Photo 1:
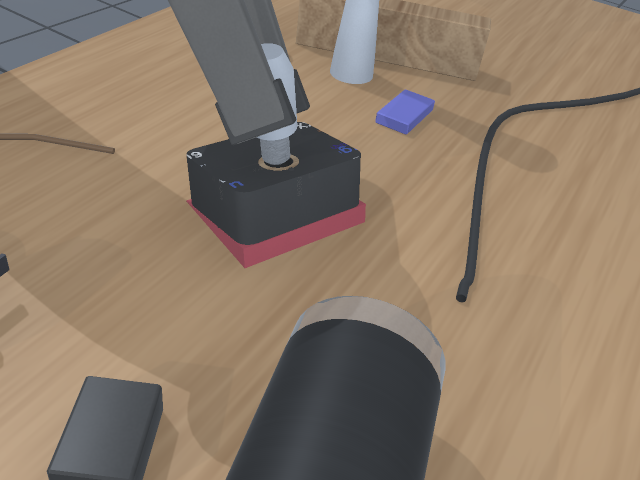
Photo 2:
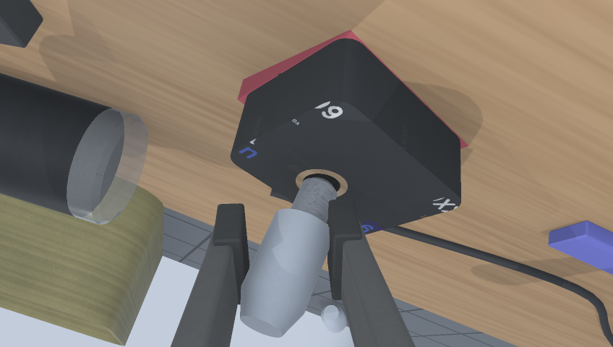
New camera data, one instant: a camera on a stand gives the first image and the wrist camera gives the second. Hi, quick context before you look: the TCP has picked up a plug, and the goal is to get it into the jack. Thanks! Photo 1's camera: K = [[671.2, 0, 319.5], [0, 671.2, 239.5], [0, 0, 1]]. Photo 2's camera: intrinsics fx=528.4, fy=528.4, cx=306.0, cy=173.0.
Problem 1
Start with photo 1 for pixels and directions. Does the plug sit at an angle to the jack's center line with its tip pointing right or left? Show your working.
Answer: Tip at (276, 159)
30 mm back along its center line: (269, 85)
If it were straight, that would be at (273, 77)
The difference has a component of 4.4 px left
At about 3.01 px/mm, that's 4.4 / 3.01 = 1.5 mm
Its back end leans asin(1.5 / 30) = 3° that way, so its tip points right
Final answer: right
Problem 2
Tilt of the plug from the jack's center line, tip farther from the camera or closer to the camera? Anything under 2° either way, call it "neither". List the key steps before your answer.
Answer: If it were straight, the plug would be seen about 65° from end-on
It's seen about 54° from end-on
Its back end leans 65 - 54 = 11° closer to the camera, so its tip points farther from the camera
Final answer: farther
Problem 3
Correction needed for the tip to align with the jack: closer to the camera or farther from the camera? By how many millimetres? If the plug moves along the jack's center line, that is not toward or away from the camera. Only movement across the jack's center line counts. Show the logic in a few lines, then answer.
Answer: Photo 1: tip at (276, 159), jack at (278, 161)
Photo 2: tip at (321, 185), jack at (321, 184)
Let g be the gap along the axis, d the offset away from photo 1's camera, and s the offset to the right in photo 1
s ≈ -0.8 mm
In photo 1 it looks 0.9 mm out along the axis: 0.91 g + 0.42 d = 0.9
In photo 2 it looks 0.0 mm across the axis (right is positive): 0.97 d + 0.26 s = 0.0
Solving: g = 0.9 mm, d = 0.2 mm
Final answer: 0.2 mm closer
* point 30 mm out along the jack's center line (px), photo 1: (276, 80)
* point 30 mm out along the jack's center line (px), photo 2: (305, 285)
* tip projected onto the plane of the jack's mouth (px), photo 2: (321, 182)
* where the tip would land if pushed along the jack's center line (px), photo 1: (276, 161)
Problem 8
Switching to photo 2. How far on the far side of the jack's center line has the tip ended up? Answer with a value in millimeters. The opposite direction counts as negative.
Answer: -0.8
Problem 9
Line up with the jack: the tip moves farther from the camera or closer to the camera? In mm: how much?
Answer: 0.8 mm farther
